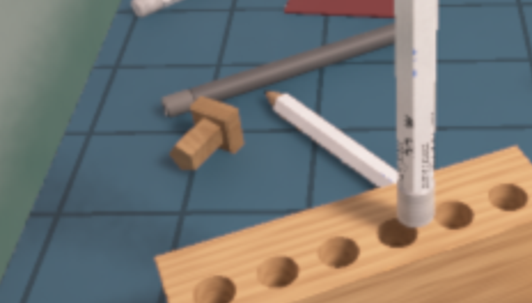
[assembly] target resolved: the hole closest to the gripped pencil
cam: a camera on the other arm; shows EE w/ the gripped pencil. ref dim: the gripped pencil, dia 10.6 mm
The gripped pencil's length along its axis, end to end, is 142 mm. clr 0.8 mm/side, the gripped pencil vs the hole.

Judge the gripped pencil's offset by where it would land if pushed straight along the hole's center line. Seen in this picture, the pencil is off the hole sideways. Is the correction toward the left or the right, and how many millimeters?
Toward the left, 5 mm
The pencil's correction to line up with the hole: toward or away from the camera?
Toward
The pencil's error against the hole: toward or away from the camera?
Away
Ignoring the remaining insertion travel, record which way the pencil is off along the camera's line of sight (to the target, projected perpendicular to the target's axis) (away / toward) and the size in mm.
Away, 2 mm
